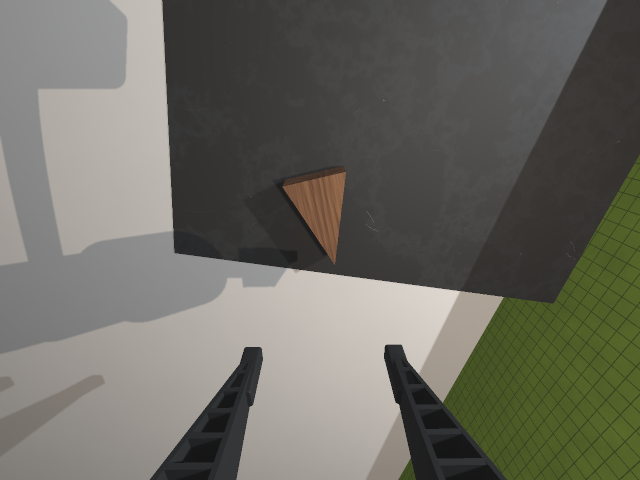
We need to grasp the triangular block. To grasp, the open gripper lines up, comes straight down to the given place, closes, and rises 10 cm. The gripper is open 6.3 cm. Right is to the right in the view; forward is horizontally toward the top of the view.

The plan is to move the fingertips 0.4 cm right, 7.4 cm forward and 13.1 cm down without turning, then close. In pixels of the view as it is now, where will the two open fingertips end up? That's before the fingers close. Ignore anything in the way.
(288, 162) and (365, 161)

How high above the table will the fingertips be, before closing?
1.1 cm

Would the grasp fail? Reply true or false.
true

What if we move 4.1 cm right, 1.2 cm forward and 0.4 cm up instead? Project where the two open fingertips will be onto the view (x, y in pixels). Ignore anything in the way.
(342, 341) and (471, 339)

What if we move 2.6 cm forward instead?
(258, 311) and (388, 309)

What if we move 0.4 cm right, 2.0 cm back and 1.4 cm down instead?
(275, 361) and (382, 359)

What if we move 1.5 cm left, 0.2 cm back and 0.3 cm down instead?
(235, 351) and (354, 349)

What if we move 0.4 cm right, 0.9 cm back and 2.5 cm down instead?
(276, 334) and (380, 332)

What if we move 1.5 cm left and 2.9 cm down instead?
(245, 317) and (349, 315)

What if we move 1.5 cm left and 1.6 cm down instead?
(241, 331) and (352, 329)
